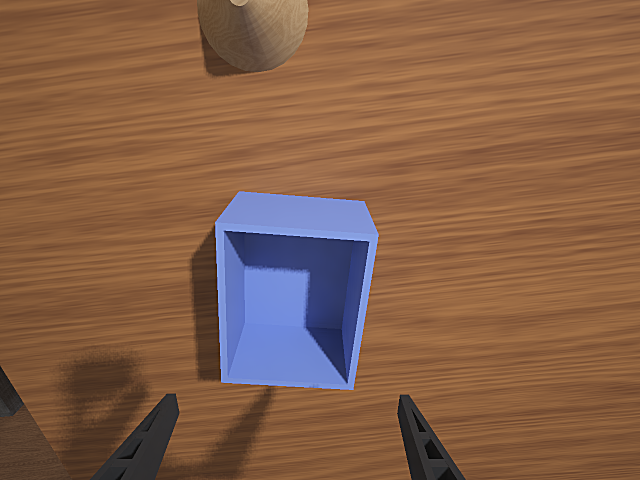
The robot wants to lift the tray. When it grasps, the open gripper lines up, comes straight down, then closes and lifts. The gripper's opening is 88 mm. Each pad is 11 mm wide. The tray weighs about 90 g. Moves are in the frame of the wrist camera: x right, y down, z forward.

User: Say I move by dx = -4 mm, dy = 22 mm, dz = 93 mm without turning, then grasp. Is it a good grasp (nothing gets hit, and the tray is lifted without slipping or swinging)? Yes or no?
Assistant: No
